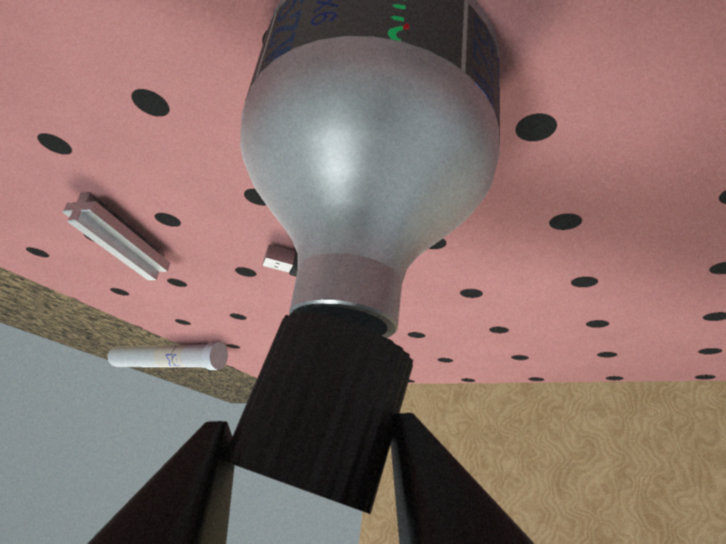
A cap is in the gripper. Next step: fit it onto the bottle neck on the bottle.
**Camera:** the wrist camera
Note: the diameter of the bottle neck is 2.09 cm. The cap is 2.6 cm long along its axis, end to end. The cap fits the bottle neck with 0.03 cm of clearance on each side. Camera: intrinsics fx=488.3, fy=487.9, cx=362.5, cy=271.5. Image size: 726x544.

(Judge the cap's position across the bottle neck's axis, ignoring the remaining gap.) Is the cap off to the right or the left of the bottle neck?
It's off to the right.

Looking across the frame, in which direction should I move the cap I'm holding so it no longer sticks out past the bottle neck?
To the left.

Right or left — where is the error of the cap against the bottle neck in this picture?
Right

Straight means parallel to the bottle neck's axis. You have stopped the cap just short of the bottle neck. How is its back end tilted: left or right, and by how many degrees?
Left, 11°

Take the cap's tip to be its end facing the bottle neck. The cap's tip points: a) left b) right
b

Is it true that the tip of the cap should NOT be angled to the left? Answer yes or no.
no
